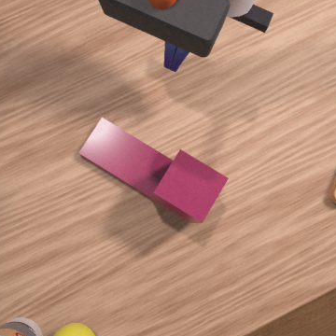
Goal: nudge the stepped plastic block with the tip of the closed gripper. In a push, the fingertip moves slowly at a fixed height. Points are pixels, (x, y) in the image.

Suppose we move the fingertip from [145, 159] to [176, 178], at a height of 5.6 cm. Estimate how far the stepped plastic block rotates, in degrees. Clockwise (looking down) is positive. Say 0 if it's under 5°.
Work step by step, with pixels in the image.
In the image, it goes mostly right.
The center of mass is at [172, 182]. Projected to the push's height, it's at [175, 178].
The push's line passes through the center of mass.
Pushing right, through the center of mass, slides it with almost no turn.
Answer: 0
